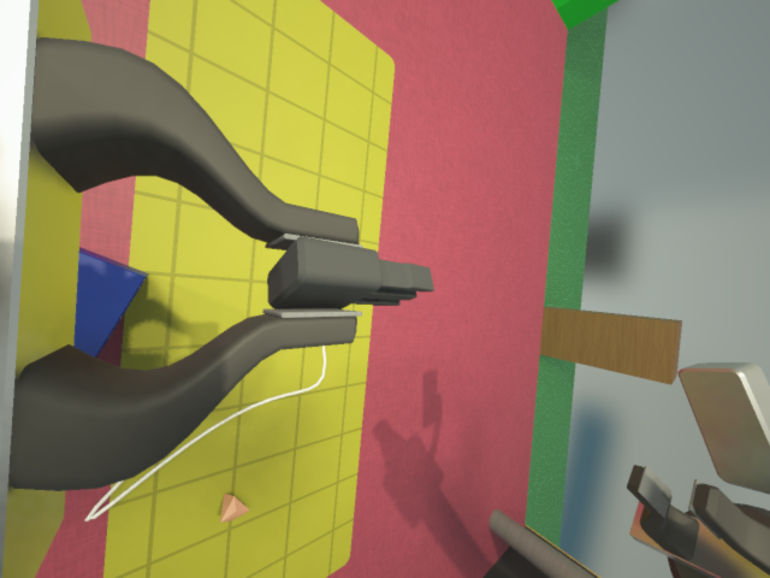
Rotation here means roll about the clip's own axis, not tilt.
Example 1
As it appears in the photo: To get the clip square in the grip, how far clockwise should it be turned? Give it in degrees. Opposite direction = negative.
+18

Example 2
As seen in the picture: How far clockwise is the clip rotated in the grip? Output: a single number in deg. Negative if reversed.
-18

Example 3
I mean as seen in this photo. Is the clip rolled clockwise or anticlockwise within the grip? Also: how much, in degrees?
18° anticlockwise
